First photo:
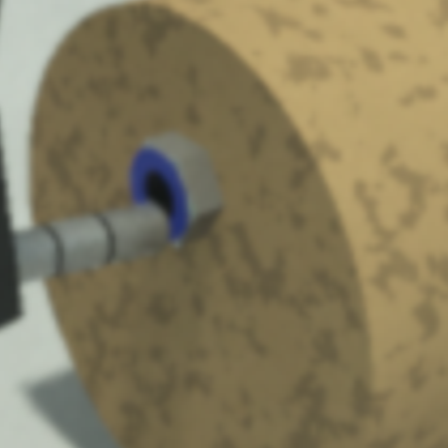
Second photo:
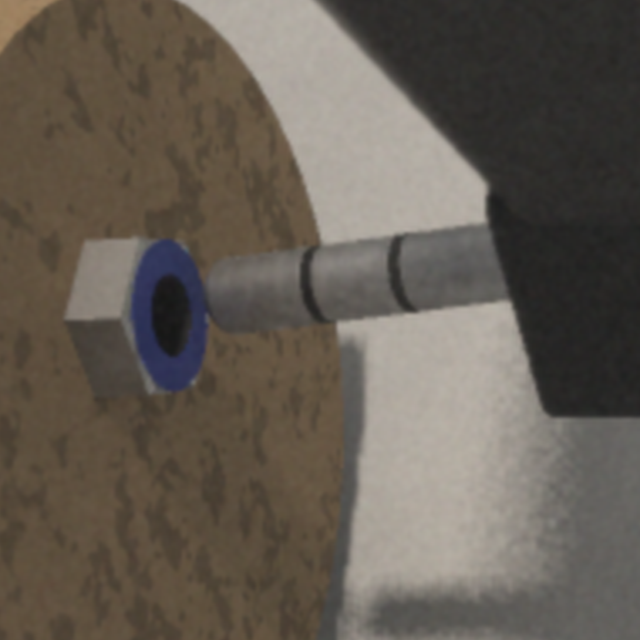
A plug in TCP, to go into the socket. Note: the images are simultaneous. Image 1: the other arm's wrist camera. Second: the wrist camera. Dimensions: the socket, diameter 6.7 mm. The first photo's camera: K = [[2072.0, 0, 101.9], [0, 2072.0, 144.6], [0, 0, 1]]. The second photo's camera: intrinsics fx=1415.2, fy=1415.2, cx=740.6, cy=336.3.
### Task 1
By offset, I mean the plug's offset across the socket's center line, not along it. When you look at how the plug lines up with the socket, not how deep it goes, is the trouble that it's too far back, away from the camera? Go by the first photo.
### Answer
No
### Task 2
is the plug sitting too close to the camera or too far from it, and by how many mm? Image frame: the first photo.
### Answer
too close to the camera, 1 mm
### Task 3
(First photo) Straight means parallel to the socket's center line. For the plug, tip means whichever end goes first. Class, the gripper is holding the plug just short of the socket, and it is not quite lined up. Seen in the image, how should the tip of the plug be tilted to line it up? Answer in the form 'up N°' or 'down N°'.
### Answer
up 6°
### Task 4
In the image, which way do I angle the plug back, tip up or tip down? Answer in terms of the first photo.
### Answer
Tip up
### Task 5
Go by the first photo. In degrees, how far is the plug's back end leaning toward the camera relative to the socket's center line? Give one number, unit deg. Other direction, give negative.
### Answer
4
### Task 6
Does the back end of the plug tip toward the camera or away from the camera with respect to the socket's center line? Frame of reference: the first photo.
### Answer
Toward
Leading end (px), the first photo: [158, 227]
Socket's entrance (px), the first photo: [158, 194]
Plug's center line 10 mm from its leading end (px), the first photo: [93, 241]
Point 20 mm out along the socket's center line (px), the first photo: [24, 239]
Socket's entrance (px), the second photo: [171, 315]
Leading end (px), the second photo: [218, 298]
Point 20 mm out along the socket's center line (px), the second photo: [416, 302]
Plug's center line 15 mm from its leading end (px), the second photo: [388, 275]
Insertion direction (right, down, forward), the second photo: [-0.99, 0.05, 0.09]
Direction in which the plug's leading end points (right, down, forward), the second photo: [-0.97, 0.11, 0.19]
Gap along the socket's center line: 2 mm
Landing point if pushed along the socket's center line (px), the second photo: [193, 299]
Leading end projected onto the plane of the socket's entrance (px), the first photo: [173, 222]
